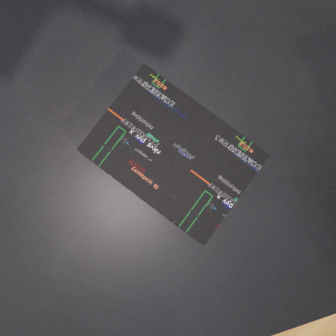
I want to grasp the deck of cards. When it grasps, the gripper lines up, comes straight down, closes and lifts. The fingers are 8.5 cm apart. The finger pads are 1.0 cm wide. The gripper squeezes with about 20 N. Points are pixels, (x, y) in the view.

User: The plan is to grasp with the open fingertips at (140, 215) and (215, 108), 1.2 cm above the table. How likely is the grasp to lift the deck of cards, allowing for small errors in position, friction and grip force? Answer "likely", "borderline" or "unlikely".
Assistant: likely
